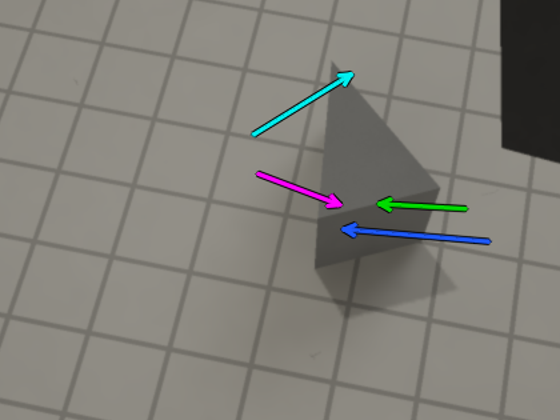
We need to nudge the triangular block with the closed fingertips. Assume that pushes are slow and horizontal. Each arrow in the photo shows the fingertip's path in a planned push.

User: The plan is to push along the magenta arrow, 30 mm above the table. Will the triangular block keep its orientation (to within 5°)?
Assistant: No.
